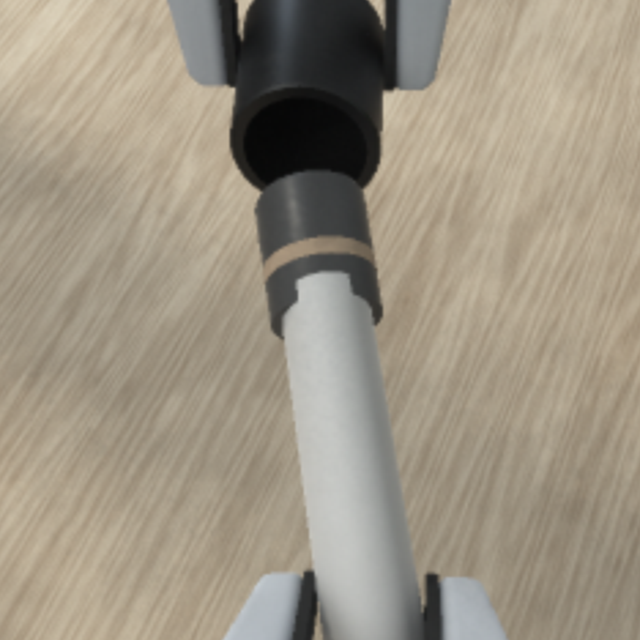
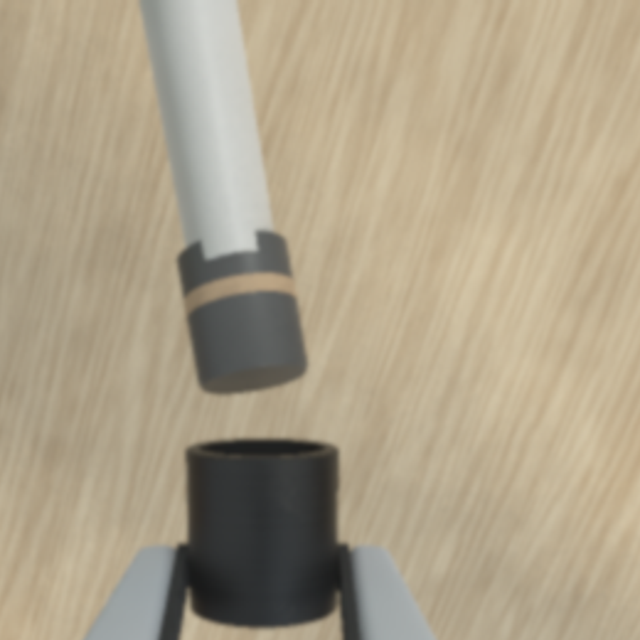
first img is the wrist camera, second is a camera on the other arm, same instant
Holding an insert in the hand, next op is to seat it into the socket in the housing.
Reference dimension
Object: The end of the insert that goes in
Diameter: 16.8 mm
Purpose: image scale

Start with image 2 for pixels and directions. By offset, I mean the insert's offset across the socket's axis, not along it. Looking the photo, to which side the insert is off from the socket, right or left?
Left
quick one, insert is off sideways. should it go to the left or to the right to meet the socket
to the right
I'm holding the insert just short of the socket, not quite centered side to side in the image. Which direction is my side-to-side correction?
Rightward.
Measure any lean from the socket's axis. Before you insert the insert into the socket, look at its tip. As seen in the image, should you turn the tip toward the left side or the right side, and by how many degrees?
The left side, 10 degrees
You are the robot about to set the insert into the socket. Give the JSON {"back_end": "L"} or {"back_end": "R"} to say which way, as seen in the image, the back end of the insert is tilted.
{"back_end": "L"}
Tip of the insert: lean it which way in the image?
Left
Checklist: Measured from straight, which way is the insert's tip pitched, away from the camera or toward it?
The tip is pitched 16° toward the camera.
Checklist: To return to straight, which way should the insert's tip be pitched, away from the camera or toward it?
The tip should be pitched 16° away from the camera.
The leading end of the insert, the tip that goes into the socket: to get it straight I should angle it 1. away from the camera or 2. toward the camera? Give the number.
1
